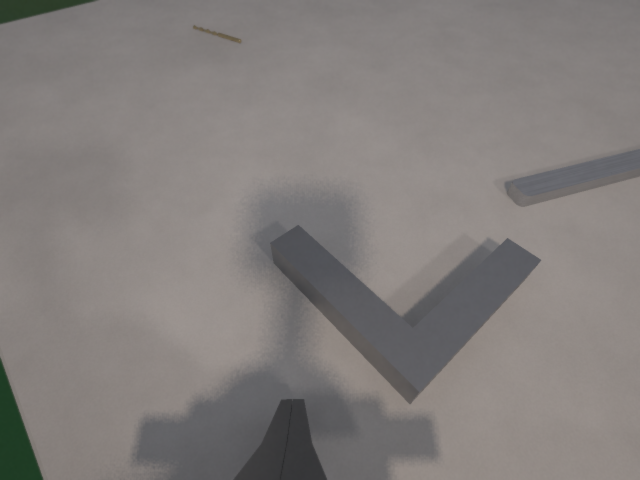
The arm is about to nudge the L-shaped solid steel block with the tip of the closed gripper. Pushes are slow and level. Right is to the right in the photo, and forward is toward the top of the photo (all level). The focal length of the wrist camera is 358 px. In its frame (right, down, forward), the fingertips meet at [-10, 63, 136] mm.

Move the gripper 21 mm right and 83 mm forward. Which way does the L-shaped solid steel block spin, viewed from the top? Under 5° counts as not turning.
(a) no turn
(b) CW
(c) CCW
b

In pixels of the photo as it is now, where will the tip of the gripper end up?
[340, 235]

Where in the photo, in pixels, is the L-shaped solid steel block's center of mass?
[403, 303]
